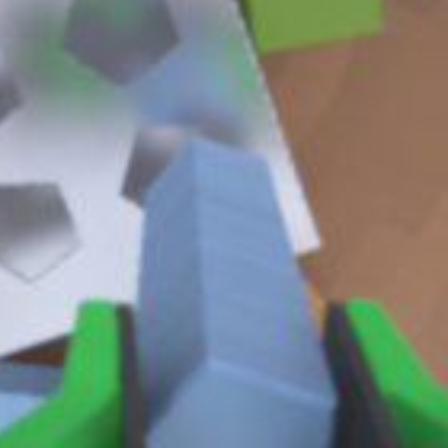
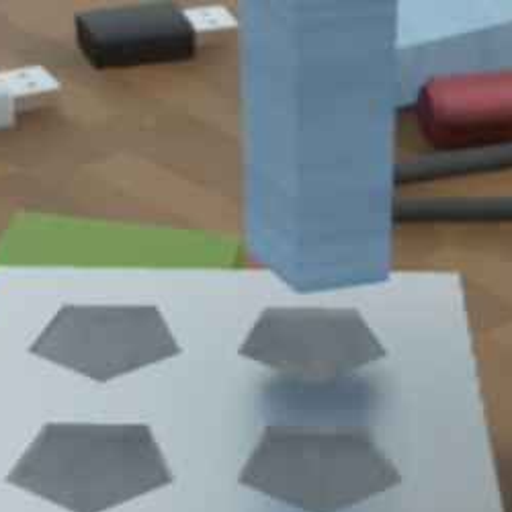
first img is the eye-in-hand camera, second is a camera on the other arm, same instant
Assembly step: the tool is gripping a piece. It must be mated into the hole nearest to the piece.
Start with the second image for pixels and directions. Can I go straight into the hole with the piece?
Not yet. Swing the piece's tail end 2° to the far side, pivoting on its tip. Roll it 23° counterclockwise, as seen from its tail end. Shift the piece 2 mm left and 6 mm to the near side. Then guide it straight in.
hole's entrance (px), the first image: (176, 174)
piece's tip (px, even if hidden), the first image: (210, 193)
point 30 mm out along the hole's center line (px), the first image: (184, 230)
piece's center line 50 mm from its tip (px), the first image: (222, 307)
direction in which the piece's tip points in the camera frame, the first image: [0.10, -0.32, 0.94]
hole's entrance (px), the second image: (312, 340)
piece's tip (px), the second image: (325, 257)
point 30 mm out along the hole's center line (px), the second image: (317, 165)
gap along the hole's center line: 12 mm
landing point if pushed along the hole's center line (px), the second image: (323, 322)
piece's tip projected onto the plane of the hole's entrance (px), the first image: (206, 173)

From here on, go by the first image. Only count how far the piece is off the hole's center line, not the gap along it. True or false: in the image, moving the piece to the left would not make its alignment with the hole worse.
True

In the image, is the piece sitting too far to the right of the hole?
Yes
